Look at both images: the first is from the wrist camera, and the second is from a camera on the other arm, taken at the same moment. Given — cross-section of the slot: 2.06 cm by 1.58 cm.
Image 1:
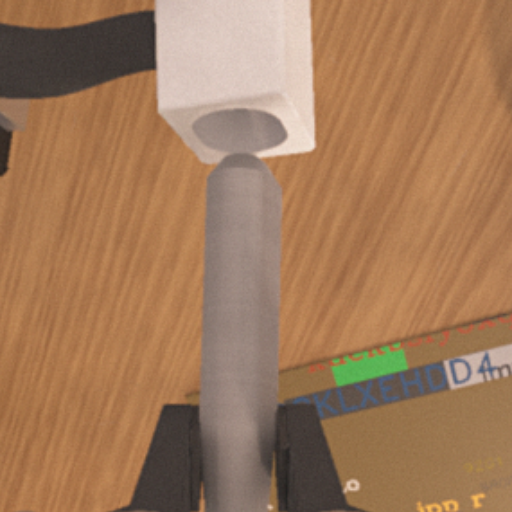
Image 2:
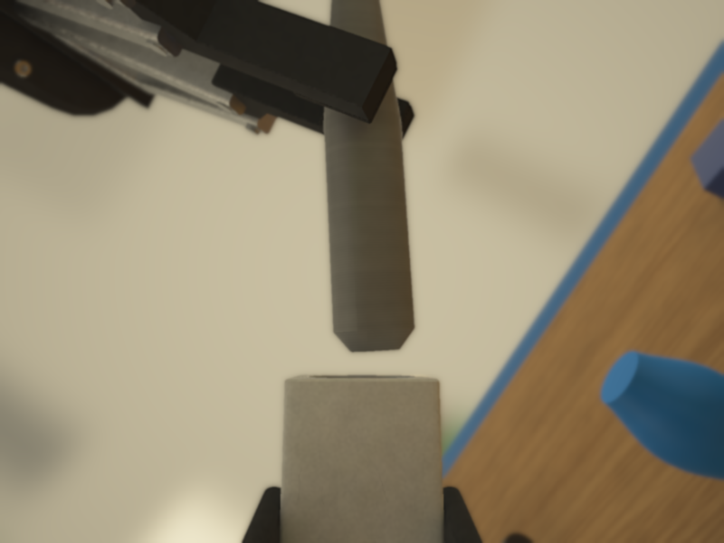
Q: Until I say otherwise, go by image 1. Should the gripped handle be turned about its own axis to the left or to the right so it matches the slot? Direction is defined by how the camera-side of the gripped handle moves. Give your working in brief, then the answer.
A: Across its leading end, its midline runs from x=228, y=166 to x=262, y=160
Matched to the slot, that would run from x=226, y=165 to x=263, y=162
So it's rolled about 10° to the left
So: Right

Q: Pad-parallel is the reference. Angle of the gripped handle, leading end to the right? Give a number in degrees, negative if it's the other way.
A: +1

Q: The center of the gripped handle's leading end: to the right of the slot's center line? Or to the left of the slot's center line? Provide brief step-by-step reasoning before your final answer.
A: Leading end at x=245, y=163, slot at x=240, y=132
Gap along the axis ≈ 4.8 mm
Pushed straight in, it lands at x=244, y=137
Its miss has a component of 3.5 px to the right
Scale that way ≈ 5.61 px/mm
Offset = 3.5 / 5.61 = 0.6 mm
So: Right

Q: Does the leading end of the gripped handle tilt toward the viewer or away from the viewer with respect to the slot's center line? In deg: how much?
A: Away, 2°

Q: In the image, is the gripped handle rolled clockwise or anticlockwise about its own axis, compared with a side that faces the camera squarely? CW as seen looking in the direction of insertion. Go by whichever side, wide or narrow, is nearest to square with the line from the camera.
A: Anticlockwise

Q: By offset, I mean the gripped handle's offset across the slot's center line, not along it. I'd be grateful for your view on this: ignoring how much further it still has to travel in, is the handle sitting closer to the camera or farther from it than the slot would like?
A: farther

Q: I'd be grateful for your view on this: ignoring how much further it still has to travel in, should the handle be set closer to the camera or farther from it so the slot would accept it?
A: closer

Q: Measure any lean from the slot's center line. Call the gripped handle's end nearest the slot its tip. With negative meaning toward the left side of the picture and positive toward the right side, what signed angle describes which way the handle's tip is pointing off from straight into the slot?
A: +3°

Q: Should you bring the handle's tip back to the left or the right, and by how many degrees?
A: The left, 3°

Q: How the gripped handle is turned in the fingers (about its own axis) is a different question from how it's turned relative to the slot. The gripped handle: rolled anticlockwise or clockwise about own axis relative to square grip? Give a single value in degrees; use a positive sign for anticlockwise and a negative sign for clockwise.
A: +26
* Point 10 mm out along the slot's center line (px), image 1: x=242, y=187
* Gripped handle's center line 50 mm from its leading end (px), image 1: x=238, y=441
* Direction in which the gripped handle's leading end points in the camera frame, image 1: [0.03, -0.99, 0.12]
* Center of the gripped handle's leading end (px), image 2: x=375, y=351
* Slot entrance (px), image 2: x=362, y=376
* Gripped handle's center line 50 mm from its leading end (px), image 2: x=361, y=109
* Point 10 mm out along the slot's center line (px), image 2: x=362, y=324
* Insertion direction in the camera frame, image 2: [0.00, 0.98, -0.18]
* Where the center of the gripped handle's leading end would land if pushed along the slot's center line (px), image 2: x=375, y=376

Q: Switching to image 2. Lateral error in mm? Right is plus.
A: 2.6 mm

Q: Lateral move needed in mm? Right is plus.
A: -2.6 mm
